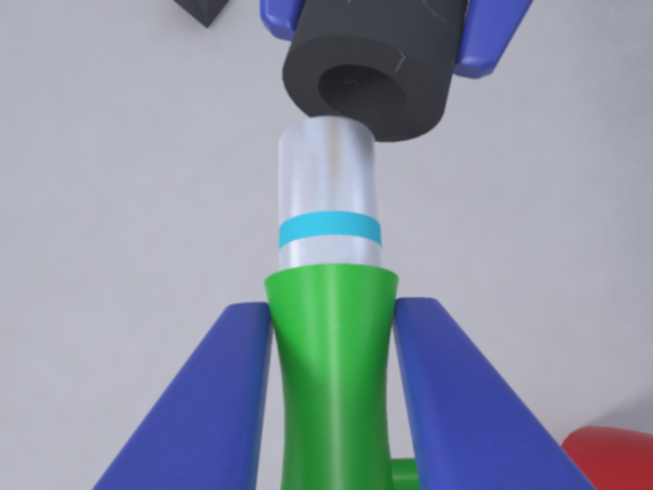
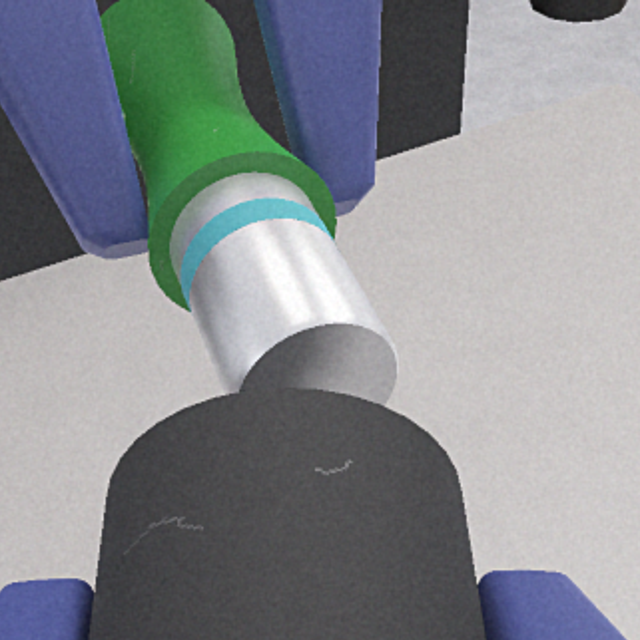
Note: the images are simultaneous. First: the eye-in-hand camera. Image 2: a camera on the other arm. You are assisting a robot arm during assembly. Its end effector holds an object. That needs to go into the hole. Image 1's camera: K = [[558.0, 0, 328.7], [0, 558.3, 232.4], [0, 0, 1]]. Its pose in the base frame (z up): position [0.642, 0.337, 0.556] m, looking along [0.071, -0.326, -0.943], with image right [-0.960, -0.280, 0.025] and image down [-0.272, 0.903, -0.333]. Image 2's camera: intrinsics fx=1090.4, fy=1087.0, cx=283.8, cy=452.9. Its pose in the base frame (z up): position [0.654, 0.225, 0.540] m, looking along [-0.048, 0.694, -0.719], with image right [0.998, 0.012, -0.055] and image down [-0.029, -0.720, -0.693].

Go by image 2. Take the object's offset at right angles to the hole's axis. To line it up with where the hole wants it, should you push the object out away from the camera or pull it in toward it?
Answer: Push out

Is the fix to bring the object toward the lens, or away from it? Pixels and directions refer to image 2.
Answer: Away from the lens, 2.5 mm.

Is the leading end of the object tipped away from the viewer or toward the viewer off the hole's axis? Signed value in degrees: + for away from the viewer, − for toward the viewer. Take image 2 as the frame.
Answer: -1.5

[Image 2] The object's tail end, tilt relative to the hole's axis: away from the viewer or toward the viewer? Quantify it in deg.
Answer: Away, 1.5°

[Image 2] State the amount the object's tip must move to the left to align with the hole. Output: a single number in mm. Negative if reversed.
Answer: 3.2

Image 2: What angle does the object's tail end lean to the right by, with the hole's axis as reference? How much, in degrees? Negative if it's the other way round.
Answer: -16.4

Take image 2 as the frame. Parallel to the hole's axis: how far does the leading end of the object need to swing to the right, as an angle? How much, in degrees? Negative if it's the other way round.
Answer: -16.4

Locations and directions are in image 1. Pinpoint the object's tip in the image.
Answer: (327, 140)

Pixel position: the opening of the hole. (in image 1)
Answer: (361, 95)

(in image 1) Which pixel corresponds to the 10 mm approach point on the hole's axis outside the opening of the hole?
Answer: (347, 144)

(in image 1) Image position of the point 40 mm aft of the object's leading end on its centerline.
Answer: (335, 400)

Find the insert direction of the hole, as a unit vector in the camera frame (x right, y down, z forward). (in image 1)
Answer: [0.25, -0.90, 0.36]

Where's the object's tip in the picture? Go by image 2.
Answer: (318, 391)

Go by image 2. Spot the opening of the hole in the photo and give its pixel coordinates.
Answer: (284, 514)

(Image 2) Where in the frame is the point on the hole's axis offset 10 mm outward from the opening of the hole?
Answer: (282, 424)

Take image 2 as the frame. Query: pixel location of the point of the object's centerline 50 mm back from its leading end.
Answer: (182, 115)

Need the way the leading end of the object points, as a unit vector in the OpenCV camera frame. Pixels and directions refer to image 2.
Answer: [0.30, 0.68, -0.67]

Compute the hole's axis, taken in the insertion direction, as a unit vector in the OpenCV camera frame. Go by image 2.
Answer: [0.01, 0.74, -0.67]

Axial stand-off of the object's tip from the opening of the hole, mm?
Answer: 11.5 mm

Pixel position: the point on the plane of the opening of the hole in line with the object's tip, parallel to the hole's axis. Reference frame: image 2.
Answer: (323, 493)

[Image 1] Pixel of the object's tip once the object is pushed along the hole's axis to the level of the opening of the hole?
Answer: (344, 82)

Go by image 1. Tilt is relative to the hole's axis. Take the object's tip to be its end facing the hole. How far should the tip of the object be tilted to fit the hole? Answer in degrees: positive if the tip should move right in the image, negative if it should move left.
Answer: +16.5°

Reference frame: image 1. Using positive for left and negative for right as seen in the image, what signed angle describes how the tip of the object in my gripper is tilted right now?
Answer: 16.5°
